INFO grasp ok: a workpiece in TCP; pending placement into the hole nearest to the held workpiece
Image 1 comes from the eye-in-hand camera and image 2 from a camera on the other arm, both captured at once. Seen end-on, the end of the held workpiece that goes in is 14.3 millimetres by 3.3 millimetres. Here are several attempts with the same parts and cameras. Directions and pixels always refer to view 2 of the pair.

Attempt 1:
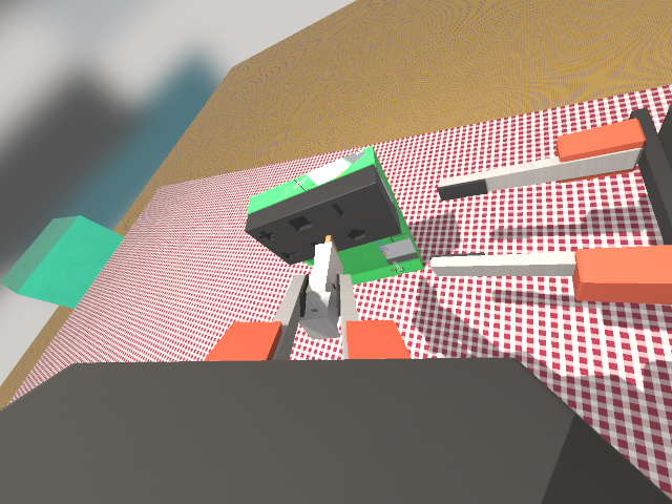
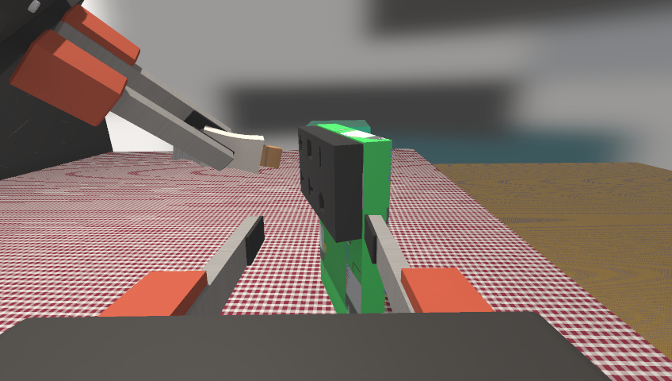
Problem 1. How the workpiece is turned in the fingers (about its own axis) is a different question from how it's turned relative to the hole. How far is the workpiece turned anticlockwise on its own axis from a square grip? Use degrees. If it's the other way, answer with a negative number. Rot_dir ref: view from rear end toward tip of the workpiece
18
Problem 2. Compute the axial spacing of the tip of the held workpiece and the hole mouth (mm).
26.9 mm

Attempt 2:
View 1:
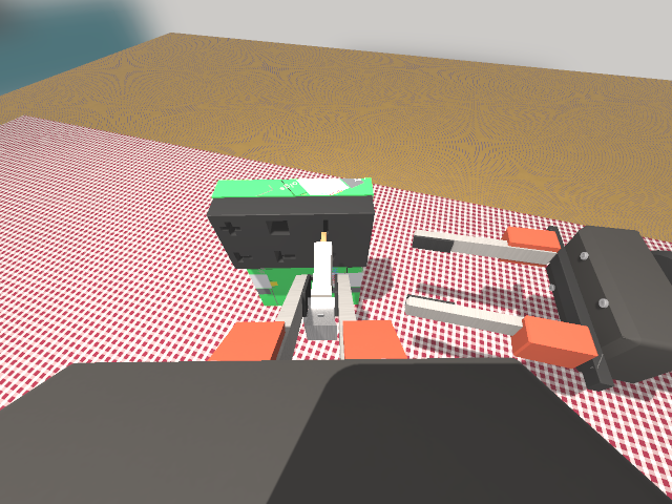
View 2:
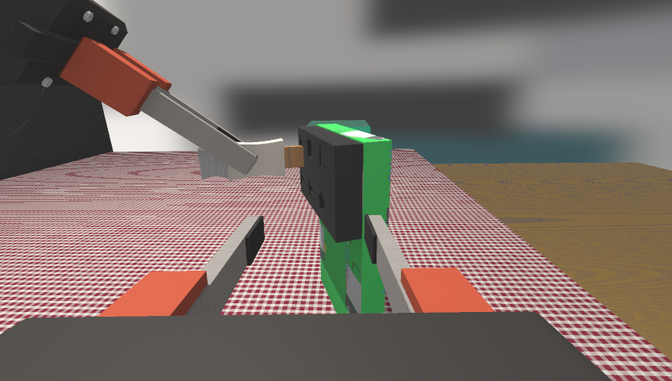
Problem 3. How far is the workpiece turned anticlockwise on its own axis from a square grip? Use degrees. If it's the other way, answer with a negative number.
0
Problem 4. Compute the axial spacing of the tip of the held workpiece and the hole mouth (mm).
11.9 mm

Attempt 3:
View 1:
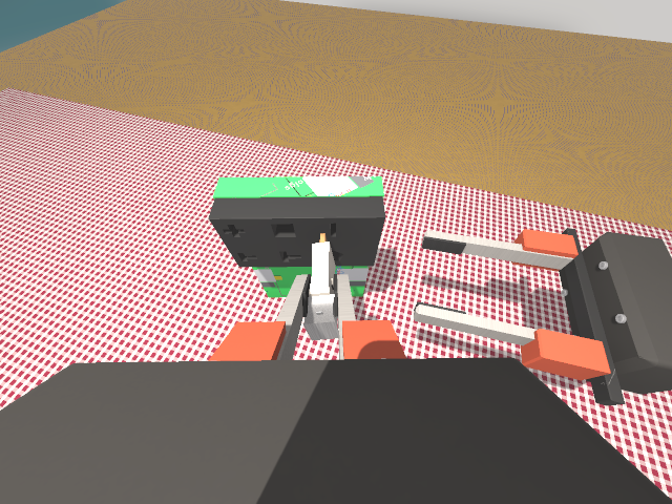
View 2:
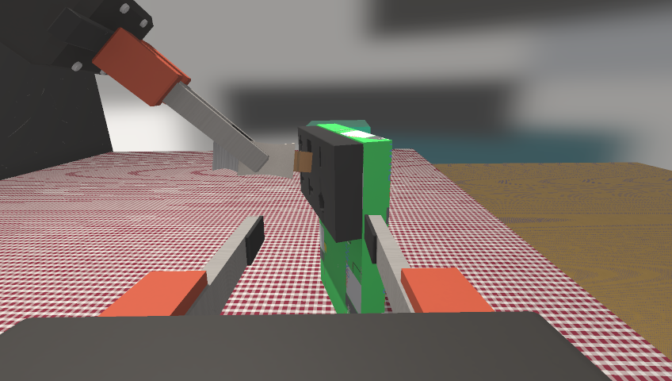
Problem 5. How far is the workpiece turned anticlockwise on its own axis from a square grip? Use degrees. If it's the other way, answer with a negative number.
9
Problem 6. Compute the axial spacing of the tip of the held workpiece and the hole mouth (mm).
5.1 mm

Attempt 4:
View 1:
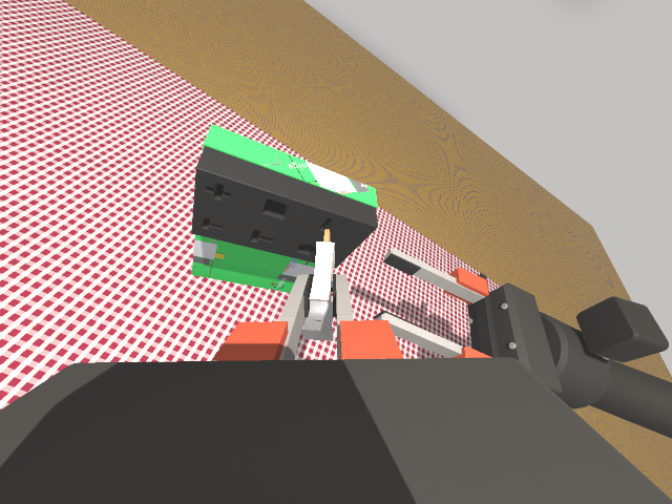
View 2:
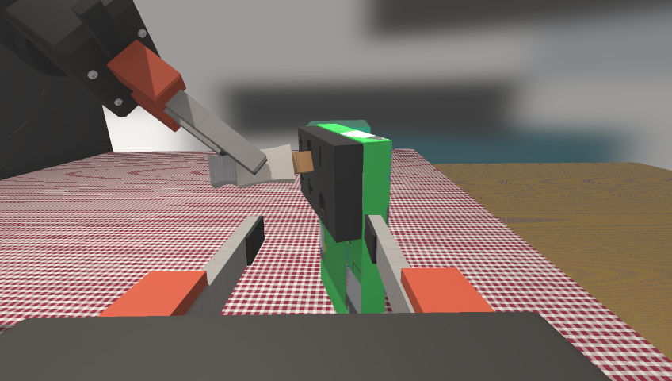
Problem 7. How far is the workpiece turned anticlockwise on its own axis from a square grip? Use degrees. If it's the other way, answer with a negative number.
0
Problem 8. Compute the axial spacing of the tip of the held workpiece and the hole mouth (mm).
6.6 mm

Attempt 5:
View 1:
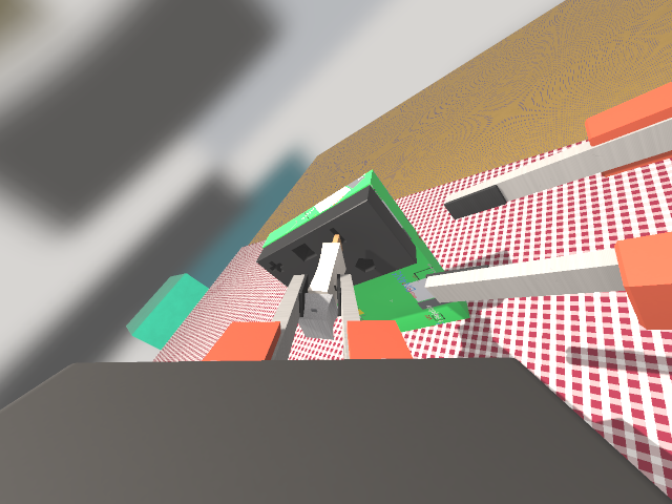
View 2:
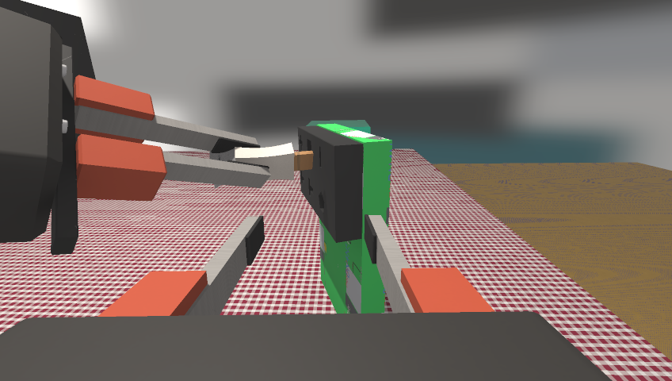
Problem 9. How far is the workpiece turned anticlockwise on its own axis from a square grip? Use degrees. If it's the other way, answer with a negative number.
10
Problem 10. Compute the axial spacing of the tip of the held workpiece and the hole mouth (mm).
5.9 mm

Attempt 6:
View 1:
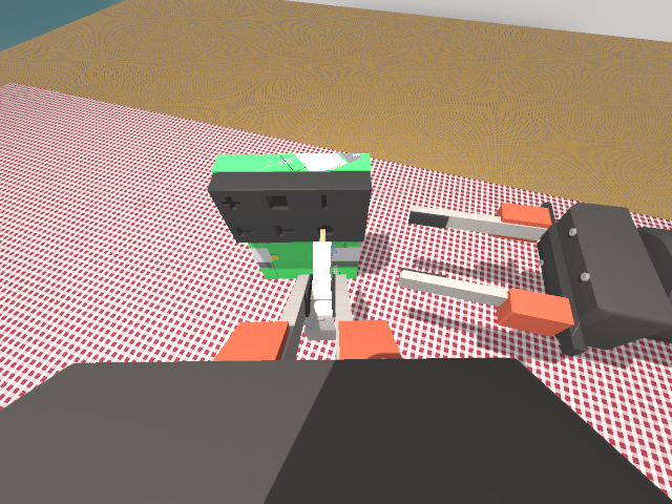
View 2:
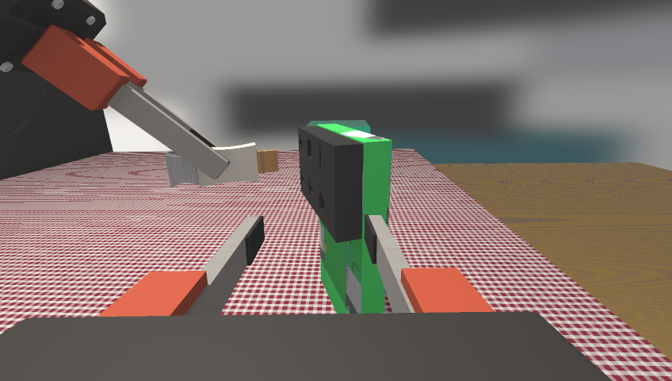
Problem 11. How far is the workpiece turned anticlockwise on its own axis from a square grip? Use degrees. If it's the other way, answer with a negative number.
0
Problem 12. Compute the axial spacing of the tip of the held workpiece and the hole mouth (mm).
29.6 mm
